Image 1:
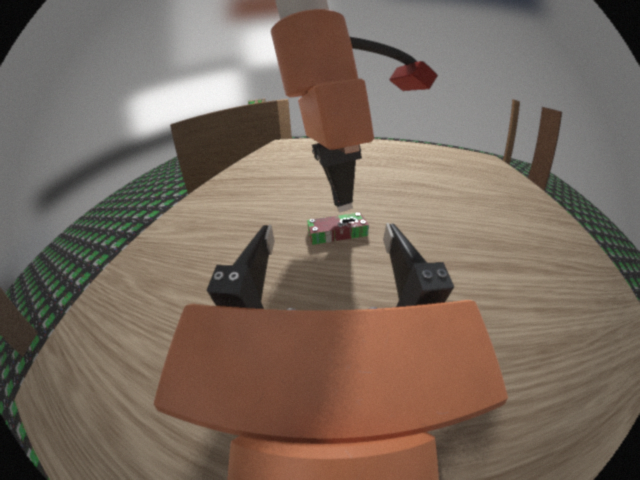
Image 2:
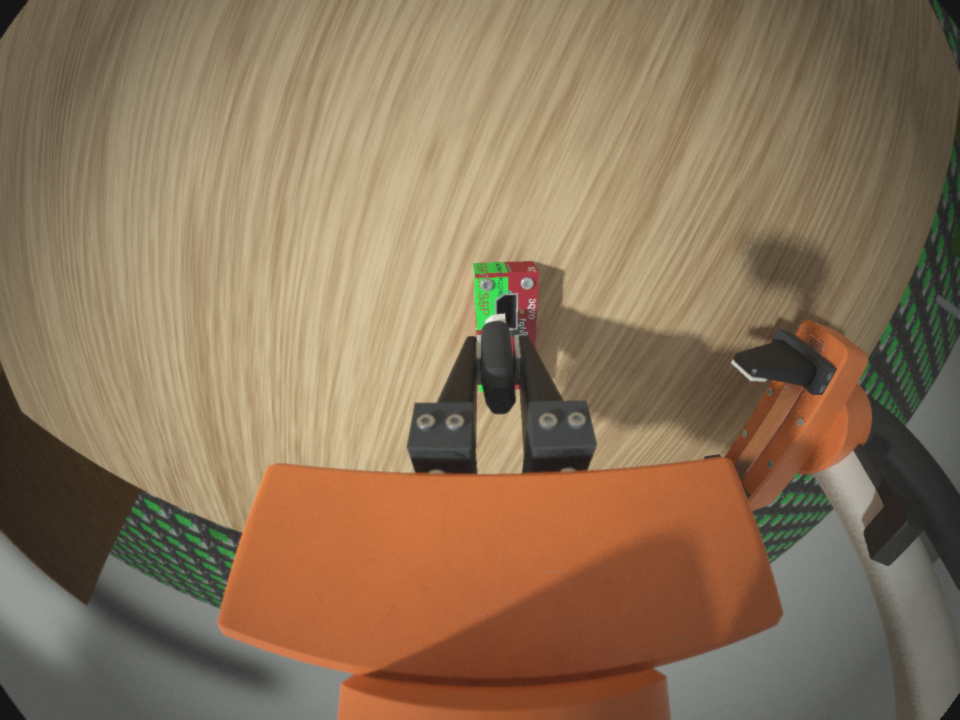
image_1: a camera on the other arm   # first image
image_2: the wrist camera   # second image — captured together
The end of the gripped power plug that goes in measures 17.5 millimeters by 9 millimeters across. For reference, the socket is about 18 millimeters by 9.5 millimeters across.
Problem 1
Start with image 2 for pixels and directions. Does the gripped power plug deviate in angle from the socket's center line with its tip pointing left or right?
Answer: Right

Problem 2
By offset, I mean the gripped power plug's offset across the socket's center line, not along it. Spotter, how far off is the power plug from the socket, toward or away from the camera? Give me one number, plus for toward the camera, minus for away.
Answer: -1.6 mm

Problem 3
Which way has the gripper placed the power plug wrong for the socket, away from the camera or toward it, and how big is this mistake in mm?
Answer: Away from the camera, 1.6 mm.

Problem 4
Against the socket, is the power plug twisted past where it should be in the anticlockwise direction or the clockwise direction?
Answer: anticlockwise

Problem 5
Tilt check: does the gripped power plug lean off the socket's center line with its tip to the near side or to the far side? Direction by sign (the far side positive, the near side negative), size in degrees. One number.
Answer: -7
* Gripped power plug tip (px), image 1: [344, 209]
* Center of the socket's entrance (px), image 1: [348, 220]
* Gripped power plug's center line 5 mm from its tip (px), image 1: [344, 205]
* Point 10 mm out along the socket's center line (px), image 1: [348, 213]
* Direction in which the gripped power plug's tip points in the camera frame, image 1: [0.20, 0.82, 0.54]
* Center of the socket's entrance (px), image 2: [506, 312]
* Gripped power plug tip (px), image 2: [496, 330]
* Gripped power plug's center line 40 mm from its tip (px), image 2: [499, 394]
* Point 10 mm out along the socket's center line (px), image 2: [509, 321]
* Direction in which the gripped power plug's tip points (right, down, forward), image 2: [0.01, -0.66, 0.75]
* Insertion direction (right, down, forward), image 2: [-0.06, -0.55, 0.83]
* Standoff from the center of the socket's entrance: 12.3 mm
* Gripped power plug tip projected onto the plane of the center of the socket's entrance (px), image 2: [494, 318]
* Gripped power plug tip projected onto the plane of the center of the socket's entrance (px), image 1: [344, 218]

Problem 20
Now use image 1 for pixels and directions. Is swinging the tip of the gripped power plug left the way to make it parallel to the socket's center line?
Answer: Yes

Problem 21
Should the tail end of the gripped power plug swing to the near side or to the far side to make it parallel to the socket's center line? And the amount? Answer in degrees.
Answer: Near side, 2 degrees
